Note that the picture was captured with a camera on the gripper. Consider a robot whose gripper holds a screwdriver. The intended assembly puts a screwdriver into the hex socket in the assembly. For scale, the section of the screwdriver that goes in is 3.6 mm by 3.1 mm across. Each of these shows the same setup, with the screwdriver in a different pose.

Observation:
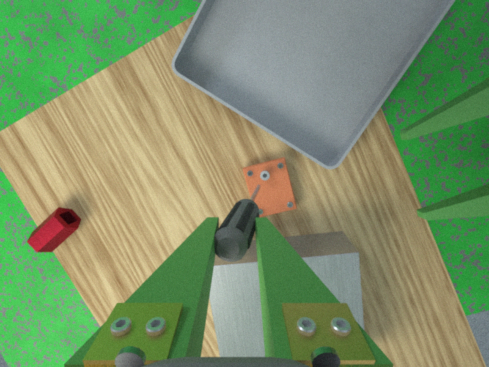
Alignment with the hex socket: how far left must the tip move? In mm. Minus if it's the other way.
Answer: -5
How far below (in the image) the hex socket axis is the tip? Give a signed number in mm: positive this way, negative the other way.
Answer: +8
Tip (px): [258, 186]

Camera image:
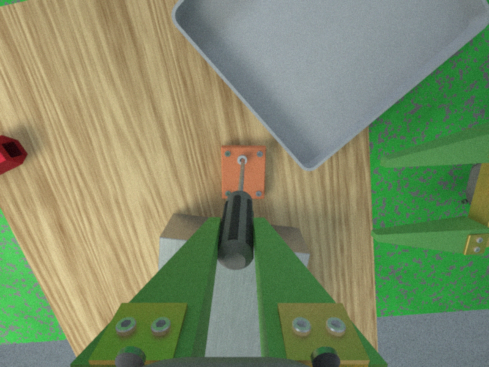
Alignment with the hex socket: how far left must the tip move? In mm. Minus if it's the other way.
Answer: +1
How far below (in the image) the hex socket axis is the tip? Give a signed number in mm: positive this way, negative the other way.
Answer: -1
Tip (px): [243, 160]

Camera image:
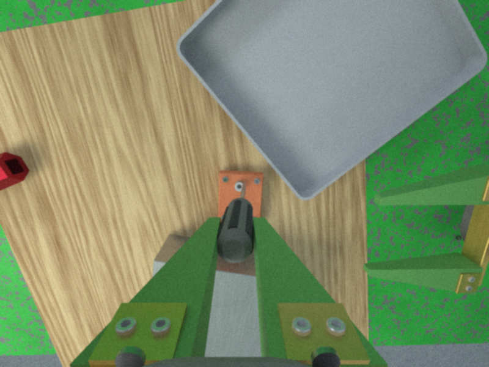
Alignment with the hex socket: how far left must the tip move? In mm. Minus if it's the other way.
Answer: +4
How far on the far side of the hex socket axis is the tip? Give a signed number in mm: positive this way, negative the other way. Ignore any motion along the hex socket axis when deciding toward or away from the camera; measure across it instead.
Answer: -4
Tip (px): [244, 183]

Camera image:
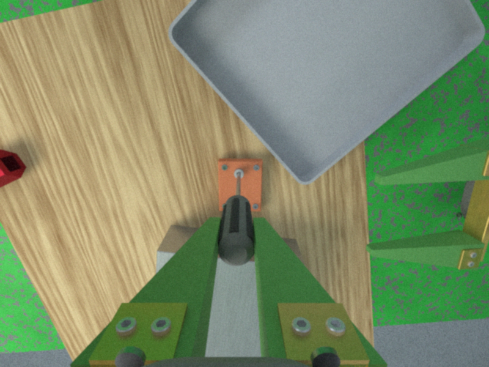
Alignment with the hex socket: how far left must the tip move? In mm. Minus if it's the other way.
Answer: 0
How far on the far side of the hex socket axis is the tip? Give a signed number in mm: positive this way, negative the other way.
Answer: 0
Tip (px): [238, 174]

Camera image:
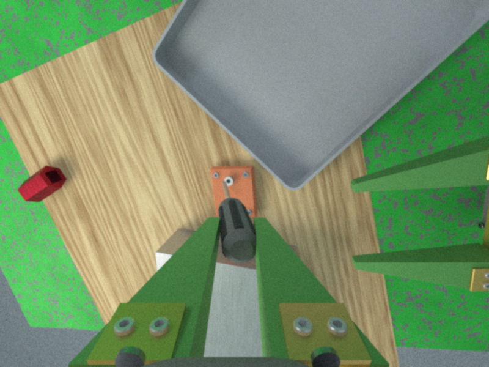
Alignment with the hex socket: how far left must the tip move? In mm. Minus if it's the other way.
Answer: -1
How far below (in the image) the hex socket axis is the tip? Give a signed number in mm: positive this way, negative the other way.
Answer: -2
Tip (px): [224, 182]

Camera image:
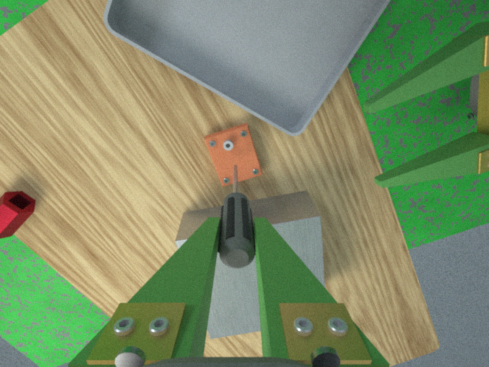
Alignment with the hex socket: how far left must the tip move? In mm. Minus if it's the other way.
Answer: +6
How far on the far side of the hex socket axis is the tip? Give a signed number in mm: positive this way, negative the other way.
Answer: +16
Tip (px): [235, 166]
